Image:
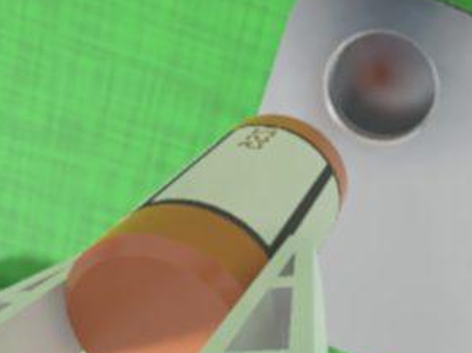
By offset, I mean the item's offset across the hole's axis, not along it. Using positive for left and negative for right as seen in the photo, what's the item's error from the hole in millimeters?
+14.2 mm

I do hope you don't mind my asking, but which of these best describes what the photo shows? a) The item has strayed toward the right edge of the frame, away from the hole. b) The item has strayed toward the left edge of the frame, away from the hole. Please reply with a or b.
b

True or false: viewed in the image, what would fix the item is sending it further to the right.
True

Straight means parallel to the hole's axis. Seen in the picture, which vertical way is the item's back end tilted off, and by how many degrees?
Down, 7°

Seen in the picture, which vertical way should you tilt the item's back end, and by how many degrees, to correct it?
Up, 7°

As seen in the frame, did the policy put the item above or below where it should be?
Below

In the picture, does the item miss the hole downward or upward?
It misses downward in the picture.

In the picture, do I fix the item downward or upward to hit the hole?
Fix it upward in the picture.

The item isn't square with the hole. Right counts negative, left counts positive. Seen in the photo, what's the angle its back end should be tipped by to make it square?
-3°

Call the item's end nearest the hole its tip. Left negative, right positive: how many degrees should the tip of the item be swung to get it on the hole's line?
-3°

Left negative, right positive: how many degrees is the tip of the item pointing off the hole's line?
3°
